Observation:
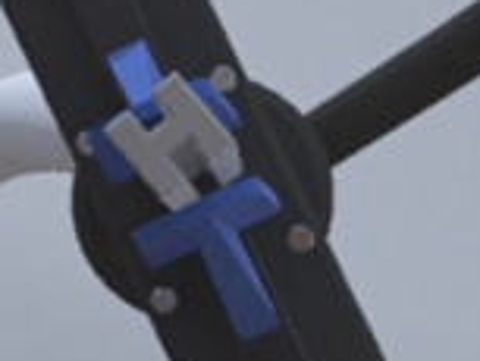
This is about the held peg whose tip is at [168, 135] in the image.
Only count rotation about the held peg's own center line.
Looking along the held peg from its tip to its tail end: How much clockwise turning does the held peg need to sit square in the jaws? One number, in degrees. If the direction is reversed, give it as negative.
14
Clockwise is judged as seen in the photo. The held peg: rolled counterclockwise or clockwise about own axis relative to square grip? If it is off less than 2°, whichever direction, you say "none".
Counterclockwise
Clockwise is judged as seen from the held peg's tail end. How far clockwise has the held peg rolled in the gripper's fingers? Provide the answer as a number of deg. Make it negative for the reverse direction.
14
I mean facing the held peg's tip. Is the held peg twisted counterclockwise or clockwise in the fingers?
Counterclockwise
